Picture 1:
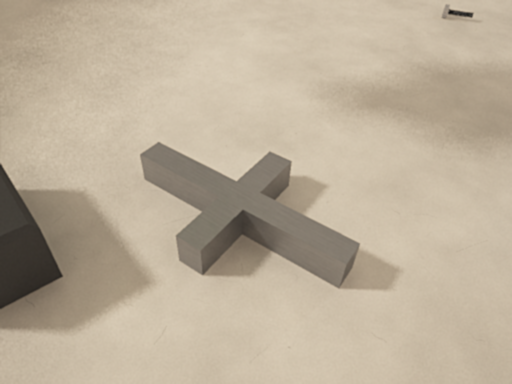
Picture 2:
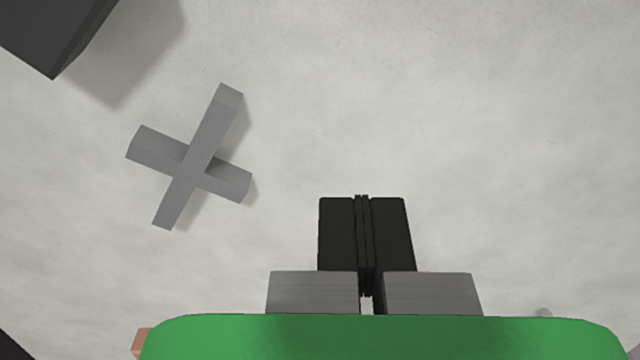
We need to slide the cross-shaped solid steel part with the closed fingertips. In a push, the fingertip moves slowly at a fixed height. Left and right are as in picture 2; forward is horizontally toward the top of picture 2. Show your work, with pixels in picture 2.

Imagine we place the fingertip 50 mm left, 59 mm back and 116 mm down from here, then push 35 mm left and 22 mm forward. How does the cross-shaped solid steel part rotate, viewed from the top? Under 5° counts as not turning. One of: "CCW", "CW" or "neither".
Center of mass: [192, 165]
Path: [264, 137] to [203, 108]
Looking along the push, its line passes 54 mm right of the center of mass.
Pushing on the right turns it counterclockwise.
Answer: CCW
